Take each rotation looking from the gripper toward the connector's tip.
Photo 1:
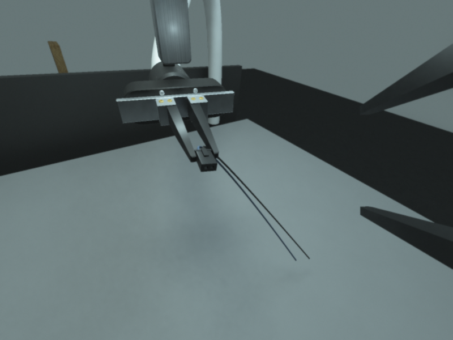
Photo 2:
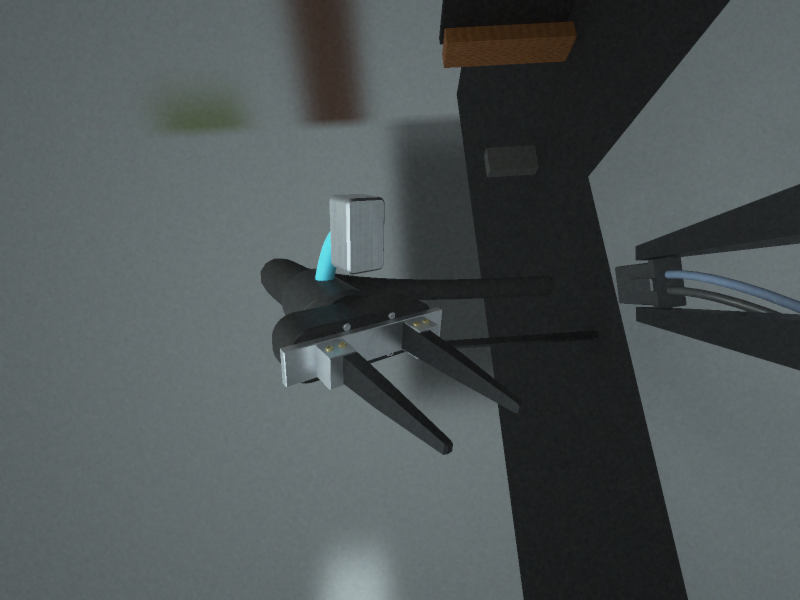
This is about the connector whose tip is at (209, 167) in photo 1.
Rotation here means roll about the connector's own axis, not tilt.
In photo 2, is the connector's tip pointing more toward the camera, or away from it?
Away
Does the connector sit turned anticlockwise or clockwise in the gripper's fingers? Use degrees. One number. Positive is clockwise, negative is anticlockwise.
-7
